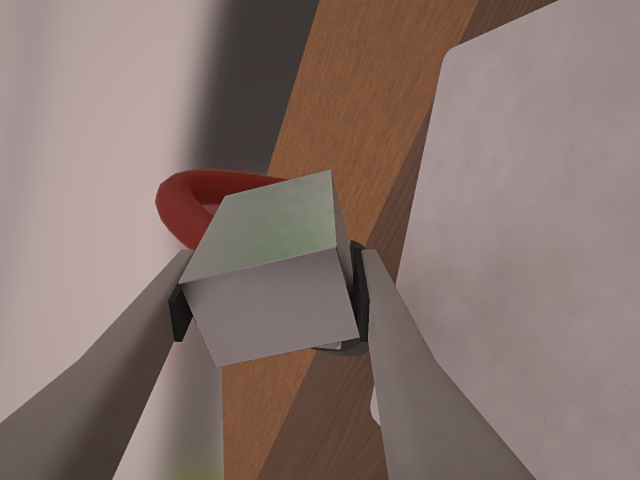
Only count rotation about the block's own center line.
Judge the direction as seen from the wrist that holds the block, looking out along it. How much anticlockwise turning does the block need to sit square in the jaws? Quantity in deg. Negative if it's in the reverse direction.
-14
